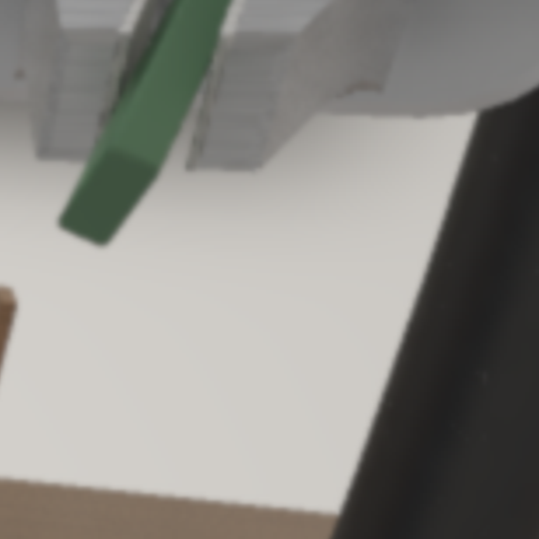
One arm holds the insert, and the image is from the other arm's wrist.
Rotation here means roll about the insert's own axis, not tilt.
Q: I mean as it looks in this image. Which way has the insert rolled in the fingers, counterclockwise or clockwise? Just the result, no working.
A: Clockwise
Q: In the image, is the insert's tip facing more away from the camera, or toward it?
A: Toward
